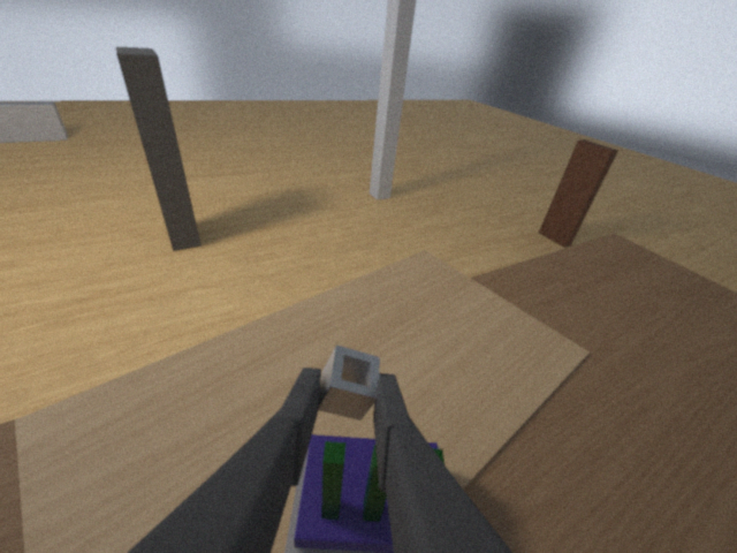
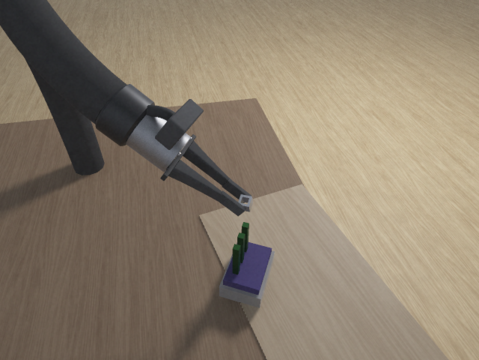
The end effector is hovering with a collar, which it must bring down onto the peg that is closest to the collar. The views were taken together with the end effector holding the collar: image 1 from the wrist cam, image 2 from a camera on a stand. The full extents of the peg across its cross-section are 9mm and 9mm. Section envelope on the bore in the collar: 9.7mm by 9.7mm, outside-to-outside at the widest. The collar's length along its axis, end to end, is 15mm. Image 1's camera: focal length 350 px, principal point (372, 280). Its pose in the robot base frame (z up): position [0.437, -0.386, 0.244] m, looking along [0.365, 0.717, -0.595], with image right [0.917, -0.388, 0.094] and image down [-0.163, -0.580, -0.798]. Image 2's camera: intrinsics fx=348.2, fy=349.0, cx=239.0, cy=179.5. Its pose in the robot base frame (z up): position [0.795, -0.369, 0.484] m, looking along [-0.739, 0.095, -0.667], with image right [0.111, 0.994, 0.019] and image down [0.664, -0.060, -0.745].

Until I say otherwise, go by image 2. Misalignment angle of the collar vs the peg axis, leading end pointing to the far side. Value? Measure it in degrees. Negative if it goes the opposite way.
16
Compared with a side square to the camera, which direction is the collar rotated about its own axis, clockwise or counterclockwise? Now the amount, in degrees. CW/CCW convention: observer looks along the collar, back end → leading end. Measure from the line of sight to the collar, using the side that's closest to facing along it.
Unclear from this view: somewhere between 47 degrees clockwise and 19 degrees clockwise. I'd look again from closer, or from another side.
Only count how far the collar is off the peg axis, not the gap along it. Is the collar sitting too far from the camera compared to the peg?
No
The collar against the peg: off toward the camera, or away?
toward the camera
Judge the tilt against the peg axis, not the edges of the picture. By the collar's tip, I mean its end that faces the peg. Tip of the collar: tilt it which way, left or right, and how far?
7° to the left
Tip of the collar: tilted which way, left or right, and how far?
7° to the right
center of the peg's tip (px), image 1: (334, 452)
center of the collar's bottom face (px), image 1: (341, 394)
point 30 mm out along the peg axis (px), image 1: (337, 411)
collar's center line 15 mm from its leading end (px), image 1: (356, 371)
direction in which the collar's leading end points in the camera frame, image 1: [-0.38, 0.70, 0.60]
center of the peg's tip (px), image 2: (245, 224)
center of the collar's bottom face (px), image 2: (246, 205)
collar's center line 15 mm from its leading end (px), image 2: (244, 200)
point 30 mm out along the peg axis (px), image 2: (246, 210)
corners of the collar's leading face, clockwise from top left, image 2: (242, 199), (253, 202), (250, 212), (238, 209)
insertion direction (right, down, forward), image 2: [-0.02, 0.74, 0.67]
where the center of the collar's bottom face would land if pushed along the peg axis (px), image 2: (245, 225)
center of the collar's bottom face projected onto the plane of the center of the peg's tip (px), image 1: (337, 452)
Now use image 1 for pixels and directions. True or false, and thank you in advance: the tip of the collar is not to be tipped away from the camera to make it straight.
True
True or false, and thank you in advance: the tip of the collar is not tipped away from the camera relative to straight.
False
